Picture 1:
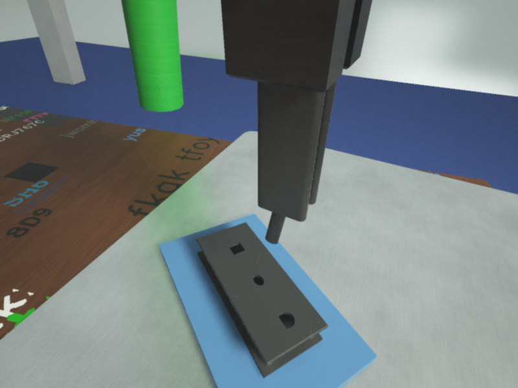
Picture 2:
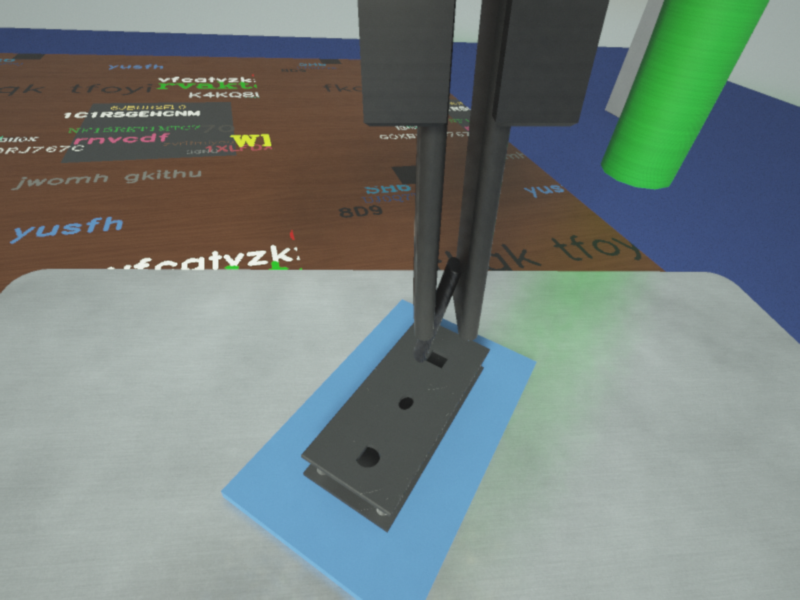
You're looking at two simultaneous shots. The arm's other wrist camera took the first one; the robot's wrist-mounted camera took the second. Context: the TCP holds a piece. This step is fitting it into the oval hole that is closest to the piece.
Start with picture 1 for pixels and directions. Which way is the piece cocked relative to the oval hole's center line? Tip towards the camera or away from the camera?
Towards
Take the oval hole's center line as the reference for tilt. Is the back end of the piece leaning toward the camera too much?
No
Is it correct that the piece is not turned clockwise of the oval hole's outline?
Yes
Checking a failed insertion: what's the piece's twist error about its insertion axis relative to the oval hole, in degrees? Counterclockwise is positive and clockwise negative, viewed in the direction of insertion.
30.8°
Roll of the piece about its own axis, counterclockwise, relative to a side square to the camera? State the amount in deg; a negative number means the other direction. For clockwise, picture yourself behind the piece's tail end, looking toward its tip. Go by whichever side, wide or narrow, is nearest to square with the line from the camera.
-15.0
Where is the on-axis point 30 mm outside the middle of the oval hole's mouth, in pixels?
(263, 244)
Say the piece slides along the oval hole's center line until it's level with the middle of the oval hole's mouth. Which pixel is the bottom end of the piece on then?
(265, 281)
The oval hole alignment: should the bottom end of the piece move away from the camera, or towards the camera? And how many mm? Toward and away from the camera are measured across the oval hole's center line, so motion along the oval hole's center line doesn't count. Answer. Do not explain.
0.2 mm away
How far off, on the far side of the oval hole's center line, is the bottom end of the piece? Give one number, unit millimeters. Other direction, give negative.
-0.2
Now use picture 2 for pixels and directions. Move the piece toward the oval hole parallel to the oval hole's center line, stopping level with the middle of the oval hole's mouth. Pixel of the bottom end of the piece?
(409, 409)
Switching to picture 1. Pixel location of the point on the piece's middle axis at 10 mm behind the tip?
(275, 225)
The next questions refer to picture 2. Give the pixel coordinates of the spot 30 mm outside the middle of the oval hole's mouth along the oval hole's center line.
(414, 353)
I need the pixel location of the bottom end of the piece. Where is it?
(419, 354)
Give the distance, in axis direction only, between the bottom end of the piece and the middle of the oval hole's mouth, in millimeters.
34.0
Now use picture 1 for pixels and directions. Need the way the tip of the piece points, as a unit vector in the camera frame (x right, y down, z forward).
[-0.19, 0.84, 0.51]
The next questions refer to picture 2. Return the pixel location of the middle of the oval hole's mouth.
(406, 401)
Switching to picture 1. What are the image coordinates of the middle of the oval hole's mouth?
(258, 279)
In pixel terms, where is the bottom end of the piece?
(271, 240)
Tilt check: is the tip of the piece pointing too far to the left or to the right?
left
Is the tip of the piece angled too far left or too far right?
Too far left
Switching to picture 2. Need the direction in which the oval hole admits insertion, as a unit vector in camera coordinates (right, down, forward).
[-0.09, 0.74, 0.67]
